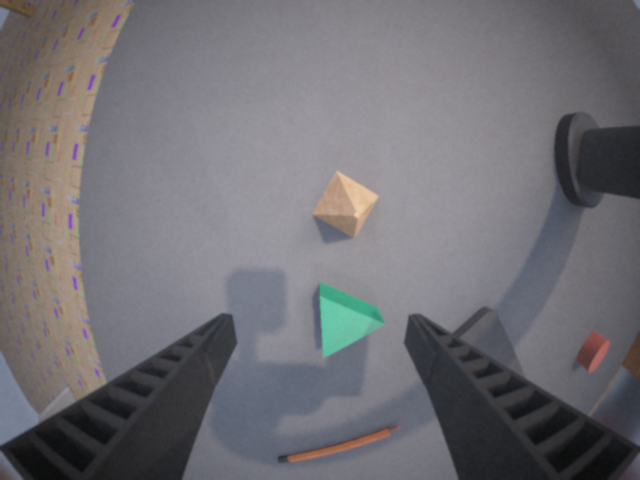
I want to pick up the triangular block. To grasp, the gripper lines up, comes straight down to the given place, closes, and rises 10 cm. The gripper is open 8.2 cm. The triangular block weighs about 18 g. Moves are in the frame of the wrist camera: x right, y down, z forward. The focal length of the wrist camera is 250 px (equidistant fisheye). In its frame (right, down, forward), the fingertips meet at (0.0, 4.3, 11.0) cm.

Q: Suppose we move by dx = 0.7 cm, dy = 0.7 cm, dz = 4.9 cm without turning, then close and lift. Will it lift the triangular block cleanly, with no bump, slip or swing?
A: Yes

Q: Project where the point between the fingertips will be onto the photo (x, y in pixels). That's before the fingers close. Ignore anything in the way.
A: (330, 316)

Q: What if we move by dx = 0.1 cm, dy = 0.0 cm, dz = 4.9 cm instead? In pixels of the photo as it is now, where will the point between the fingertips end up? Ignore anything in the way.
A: (322, 305)

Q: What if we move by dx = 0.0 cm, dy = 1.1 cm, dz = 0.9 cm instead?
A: (320, 346)

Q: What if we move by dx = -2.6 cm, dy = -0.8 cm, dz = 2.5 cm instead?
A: (273, 302)
